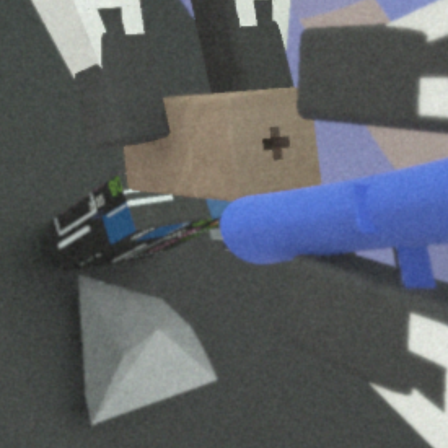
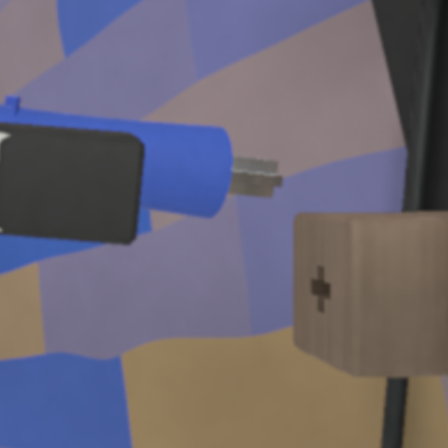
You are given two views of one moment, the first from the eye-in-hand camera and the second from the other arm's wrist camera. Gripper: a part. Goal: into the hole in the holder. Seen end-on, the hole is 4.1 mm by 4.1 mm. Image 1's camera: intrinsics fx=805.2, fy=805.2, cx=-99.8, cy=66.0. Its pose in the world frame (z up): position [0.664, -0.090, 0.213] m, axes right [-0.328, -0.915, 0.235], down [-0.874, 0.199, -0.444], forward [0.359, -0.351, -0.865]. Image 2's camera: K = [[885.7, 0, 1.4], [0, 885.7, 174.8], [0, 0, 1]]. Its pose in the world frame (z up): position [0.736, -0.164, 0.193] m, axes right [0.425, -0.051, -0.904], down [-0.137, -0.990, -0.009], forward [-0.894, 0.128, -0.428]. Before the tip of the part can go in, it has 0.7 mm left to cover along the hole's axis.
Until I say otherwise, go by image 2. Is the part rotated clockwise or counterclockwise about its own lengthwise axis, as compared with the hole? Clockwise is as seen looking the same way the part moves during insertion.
Clockwise
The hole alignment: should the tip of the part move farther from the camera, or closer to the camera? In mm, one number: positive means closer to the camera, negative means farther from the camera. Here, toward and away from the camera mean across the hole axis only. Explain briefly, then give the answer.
Image 2: tip at (272, 179), hole at (320, 288)
Image 1: tip at (224, 234), hole at (276, 143)
Let g be the gap along the axis, d the offset away from image 2's camera, and s the offset downward in image 2
s ≈ -10.3 mm
In image 2 it looks 3.9 mm out along the axis: 0.92 g + 0.39 d + 0.03 s = 3.9
In image 1 it looks 10.8 mm across the axis (down is positive): 0.98 d - 0.17 s = 10.8
Solving: g = 0.7 mm, d = 9.2 mm
=> 9.2
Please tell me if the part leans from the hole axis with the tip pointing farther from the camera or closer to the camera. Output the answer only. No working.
Farther
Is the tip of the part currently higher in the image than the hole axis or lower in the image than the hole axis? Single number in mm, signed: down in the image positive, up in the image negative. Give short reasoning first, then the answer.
Tip at (272, 179), hole at (320, 288)
Gap along the axis ≈ 0.7 mm
Pushed straight in, it lands at (279, 179)
Its miss has a component of 109.3 px up in the image
Scale that way ≈ 10.59 px/mm
Offset = 109.3 / 10.59 = 10.3 mm
=> -10.3
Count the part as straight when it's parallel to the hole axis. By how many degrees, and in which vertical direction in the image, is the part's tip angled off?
5° down
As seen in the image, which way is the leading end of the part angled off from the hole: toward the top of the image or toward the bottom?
bottom
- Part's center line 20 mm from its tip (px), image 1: (342, 217)
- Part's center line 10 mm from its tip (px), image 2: (182, 169)
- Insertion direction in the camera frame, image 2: [1.00, 0.00, 0.06]
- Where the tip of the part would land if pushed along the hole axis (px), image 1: (220, 233)
